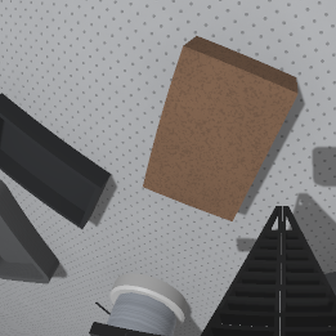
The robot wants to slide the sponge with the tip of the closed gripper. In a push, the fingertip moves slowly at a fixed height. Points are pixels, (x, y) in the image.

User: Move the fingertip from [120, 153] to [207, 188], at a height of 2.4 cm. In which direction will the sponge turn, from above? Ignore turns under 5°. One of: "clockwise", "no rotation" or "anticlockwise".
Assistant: anticlockwise

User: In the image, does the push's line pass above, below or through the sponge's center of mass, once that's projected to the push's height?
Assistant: Below it

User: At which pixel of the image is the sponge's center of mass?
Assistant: [214, 134]

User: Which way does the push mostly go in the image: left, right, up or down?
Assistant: right
